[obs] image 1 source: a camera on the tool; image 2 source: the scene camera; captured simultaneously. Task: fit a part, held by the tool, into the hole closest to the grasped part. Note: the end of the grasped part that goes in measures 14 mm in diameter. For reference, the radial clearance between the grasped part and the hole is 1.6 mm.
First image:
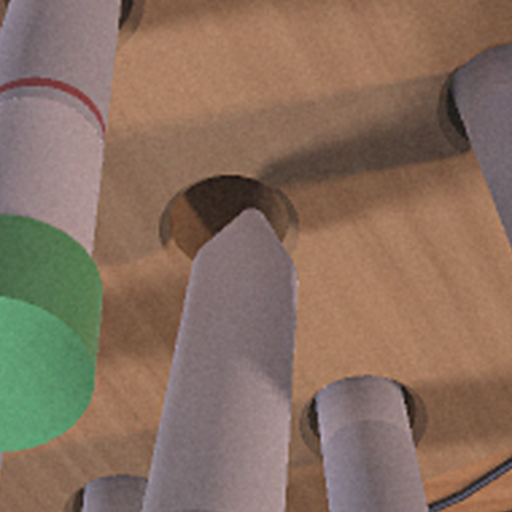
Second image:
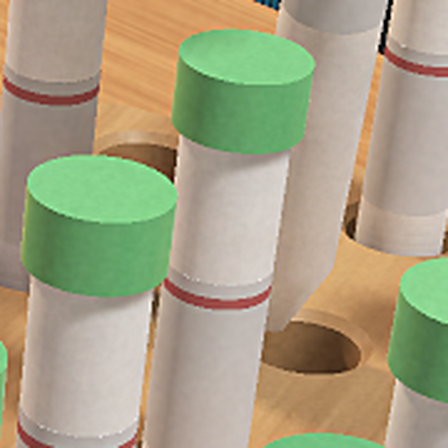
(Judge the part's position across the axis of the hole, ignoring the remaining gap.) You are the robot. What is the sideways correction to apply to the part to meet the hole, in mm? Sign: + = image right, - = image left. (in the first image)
-3.4 mm
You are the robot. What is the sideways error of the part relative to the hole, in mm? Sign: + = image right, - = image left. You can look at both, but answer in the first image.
+3.4 mm
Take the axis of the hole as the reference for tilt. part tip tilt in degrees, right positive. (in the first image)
7
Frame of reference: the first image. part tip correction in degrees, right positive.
-7
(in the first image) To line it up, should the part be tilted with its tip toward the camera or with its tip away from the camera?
Tilt it 5° with its tip toward the camera.
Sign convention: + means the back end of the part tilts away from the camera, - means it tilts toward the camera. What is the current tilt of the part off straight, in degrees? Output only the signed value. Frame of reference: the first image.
-5
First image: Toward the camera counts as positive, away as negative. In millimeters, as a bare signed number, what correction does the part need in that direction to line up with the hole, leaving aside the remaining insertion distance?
-3.6
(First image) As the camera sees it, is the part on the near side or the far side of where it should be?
the near side
